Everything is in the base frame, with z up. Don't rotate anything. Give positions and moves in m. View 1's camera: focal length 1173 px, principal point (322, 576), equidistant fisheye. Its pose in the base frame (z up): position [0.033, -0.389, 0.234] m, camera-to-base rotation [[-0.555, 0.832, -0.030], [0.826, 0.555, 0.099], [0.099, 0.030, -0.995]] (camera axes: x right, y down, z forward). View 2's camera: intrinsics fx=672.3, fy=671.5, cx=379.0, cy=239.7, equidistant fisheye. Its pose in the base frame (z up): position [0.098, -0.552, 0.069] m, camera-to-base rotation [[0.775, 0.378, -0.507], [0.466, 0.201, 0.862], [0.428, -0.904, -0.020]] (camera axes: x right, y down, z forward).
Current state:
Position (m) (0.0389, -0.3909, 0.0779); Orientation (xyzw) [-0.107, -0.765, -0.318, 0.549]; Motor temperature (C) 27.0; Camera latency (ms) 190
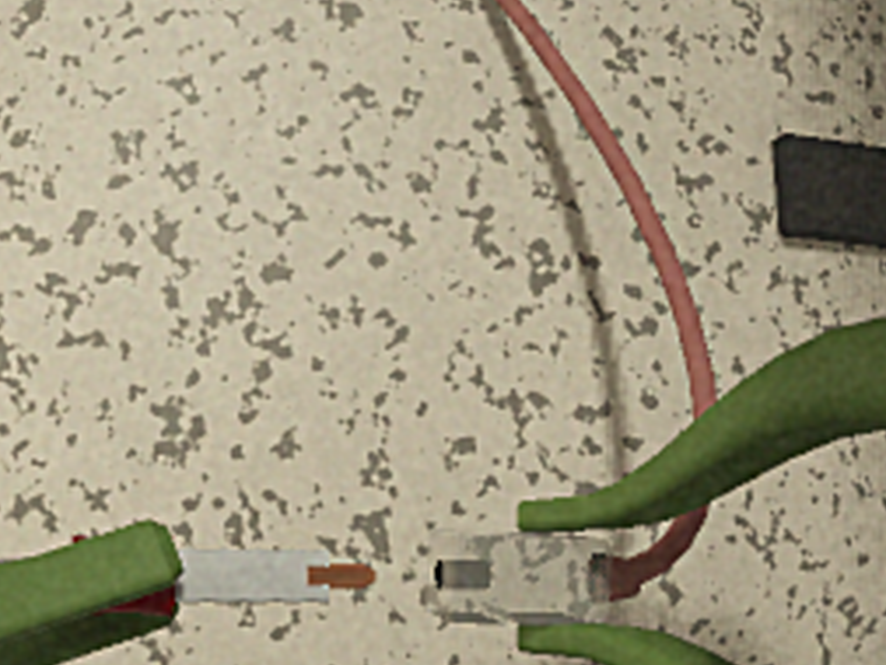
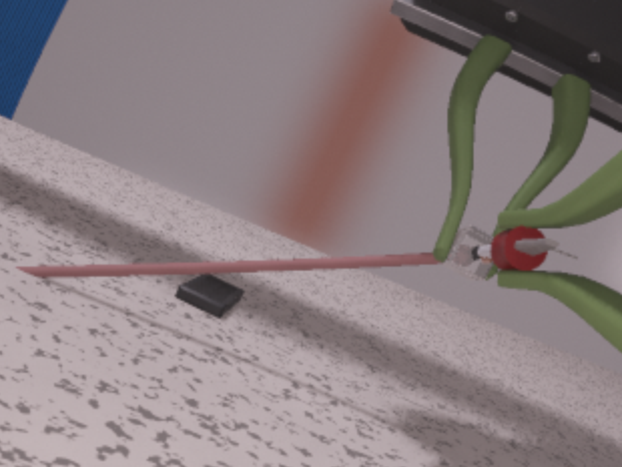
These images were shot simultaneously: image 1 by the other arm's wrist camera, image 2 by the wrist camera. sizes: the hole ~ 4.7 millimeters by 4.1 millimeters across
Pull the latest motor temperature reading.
27.0 C

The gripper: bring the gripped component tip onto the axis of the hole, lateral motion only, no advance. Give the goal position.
(0.0384, -0.3911, 0.0791)
